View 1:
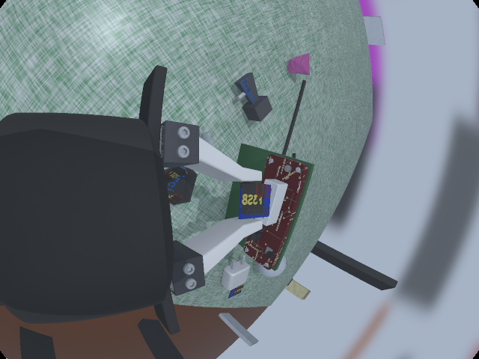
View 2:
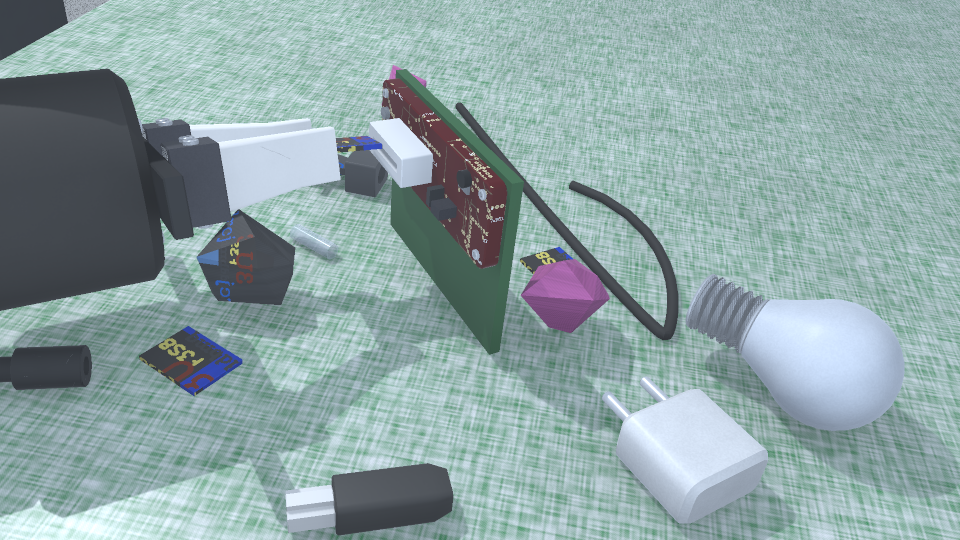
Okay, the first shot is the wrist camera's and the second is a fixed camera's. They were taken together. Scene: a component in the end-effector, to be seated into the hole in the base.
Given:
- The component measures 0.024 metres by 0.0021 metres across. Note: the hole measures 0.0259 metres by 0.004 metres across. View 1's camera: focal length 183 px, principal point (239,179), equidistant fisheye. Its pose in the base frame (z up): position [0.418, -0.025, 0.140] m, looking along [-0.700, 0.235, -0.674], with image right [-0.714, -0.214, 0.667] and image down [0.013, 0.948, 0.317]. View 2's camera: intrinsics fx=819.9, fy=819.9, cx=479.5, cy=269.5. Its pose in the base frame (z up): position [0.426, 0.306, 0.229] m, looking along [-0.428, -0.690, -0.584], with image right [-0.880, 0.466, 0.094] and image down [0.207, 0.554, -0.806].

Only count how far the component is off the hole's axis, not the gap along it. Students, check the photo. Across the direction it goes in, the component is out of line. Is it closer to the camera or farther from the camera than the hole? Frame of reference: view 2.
Farther

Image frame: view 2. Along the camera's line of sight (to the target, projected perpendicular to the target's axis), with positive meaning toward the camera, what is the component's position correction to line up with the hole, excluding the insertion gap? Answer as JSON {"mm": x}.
{"mm": 2}

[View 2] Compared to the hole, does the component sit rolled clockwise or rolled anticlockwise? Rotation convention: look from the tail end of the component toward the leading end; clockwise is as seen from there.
anticlockwise

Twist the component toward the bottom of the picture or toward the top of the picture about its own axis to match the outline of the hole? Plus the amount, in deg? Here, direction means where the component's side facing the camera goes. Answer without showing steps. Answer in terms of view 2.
down, 19 degrees

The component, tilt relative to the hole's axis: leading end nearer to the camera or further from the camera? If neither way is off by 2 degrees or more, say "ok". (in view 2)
nearer

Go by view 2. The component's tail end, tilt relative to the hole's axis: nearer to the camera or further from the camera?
further
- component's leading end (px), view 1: (269,200)
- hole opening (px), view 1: (265,203)
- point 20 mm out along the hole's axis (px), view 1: (248,206)
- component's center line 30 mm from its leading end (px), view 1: (242,200)
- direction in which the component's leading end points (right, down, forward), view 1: [0.68, 0.10, 0.73]
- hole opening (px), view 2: (384,154)
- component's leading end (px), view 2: (374,142)
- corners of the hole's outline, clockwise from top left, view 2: (373,136), (396,164), (396,173), (372,144)
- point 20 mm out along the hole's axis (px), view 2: (339,161)
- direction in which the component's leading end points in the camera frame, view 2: [0.93, -0.14, 0.35]
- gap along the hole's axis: 0.003 m
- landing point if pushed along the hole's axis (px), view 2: (380,141)
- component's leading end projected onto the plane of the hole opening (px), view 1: (271,200)

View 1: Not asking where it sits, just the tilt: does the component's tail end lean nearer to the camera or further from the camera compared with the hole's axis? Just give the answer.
nearer

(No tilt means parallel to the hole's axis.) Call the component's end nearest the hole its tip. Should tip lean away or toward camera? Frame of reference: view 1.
toward
